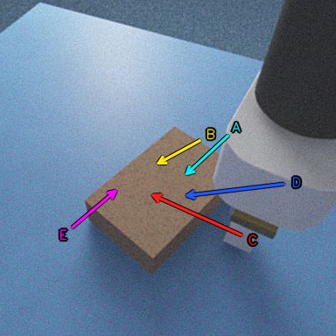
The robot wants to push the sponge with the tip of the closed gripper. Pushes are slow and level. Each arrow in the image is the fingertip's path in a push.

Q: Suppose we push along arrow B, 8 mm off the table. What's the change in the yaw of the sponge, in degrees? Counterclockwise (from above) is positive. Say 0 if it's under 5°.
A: 21
